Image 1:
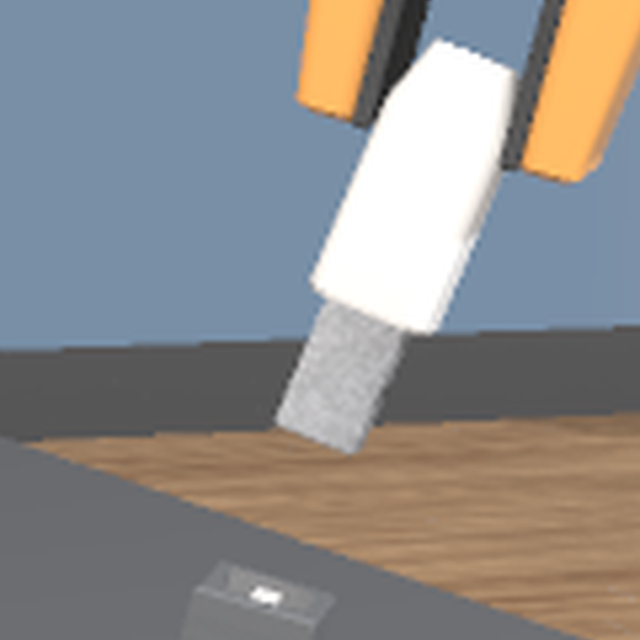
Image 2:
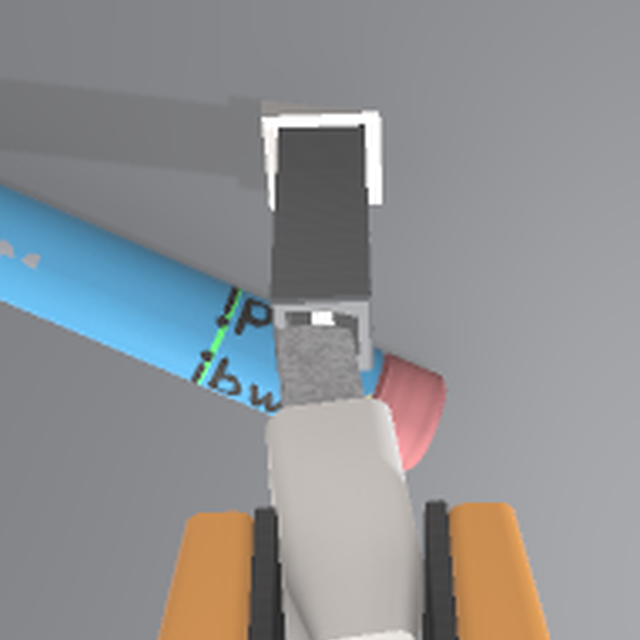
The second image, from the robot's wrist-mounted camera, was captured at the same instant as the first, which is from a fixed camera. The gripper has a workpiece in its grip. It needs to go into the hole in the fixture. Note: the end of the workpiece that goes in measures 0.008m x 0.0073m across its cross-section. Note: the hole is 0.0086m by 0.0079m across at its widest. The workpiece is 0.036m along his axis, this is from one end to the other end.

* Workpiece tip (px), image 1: (318, 437)
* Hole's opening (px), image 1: (266, 590)
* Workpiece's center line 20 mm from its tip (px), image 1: (407, 226)
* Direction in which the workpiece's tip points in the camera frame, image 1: [-0.38, 0.91, 0.20]
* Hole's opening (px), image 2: (323, 338)
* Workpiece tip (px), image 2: (314, 353)
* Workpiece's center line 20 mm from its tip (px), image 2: (340, 508)
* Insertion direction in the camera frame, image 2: [-0.06, -0.59, 0.81]
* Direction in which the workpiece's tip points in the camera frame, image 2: [-0.18, -0.50, 0.85]
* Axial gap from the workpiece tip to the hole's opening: 11.9 mm
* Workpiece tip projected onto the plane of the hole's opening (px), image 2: (315, 269)
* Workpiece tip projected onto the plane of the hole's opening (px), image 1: (283, 565)
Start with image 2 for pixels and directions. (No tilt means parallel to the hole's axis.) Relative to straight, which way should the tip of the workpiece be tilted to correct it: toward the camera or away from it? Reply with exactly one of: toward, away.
toward
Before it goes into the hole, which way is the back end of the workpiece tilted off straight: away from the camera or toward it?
The back end is tilted 6° toward the camera.
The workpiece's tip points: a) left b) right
a
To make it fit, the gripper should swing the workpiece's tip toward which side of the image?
Right
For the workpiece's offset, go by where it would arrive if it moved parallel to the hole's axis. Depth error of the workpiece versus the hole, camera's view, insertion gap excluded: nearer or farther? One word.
nearer
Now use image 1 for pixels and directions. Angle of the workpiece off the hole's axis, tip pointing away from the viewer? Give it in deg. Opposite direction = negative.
-5
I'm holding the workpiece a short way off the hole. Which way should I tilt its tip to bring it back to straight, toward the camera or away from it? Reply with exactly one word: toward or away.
away
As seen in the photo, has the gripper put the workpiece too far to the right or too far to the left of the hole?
It has put it too far to the right.
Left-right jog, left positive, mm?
0.8 mm
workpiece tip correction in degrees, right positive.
8
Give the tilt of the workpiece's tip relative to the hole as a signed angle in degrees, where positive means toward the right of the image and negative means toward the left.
-8°
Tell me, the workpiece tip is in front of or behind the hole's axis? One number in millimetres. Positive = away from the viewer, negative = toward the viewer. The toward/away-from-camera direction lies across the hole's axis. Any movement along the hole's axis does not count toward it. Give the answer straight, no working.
10.5
